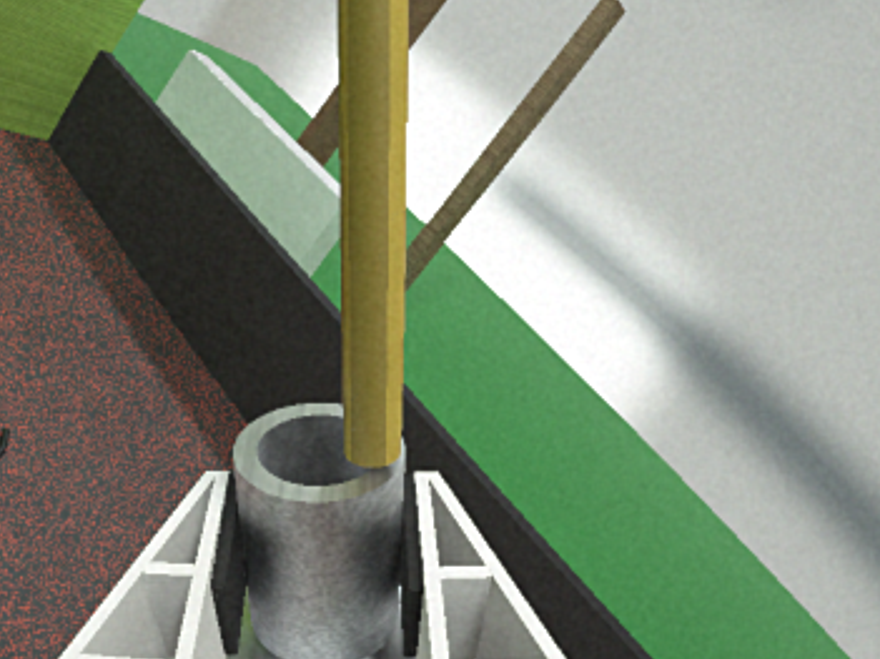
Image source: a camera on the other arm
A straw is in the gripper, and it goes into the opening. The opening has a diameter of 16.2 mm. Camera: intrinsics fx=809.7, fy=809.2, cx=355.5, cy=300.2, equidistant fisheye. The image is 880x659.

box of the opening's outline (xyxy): [256, 415, 380, 485]
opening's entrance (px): (318, 448)
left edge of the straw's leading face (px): (343, 450)
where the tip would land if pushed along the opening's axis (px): (372, 458)
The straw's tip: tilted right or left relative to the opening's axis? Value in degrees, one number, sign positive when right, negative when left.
0
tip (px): (372, 450)
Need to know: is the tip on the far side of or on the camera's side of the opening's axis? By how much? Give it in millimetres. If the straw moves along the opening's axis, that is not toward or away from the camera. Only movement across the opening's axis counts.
2.3 mm to the camera's side
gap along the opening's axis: 1.2 mm
